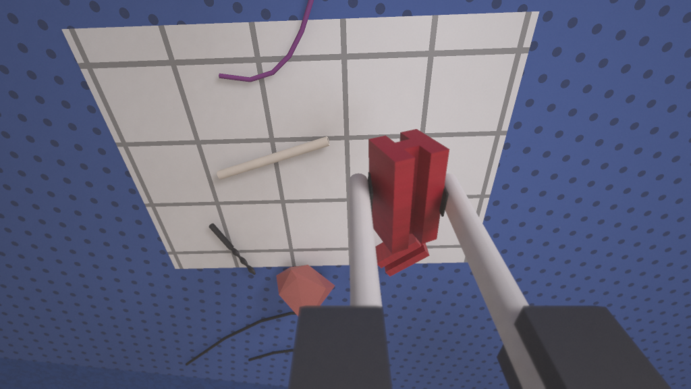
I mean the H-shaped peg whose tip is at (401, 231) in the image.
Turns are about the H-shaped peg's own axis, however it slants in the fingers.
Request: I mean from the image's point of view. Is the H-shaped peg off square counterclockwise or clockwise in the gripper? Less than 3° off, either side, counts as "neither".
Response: Counterclockwise
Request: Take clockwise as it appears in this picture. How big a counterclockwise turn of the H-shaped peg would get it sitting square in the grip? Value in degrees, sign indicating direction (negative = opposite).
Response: -21
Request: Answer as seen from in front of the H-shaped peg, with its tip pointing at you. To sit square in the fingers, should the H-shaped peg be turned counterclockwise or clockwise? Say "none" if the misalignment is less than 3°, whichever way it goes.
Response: Counterclockwise
